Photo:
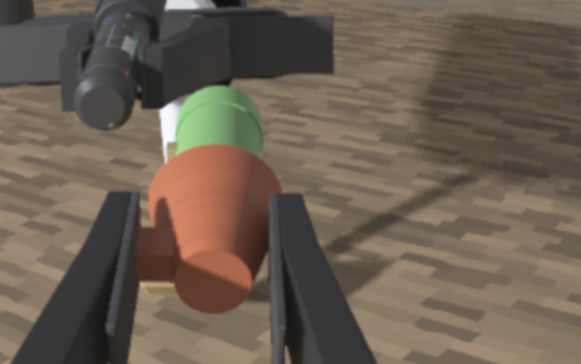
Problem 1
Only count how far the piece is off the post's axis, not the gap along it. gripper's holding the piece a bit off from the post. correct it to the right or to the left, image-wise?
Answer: to the left
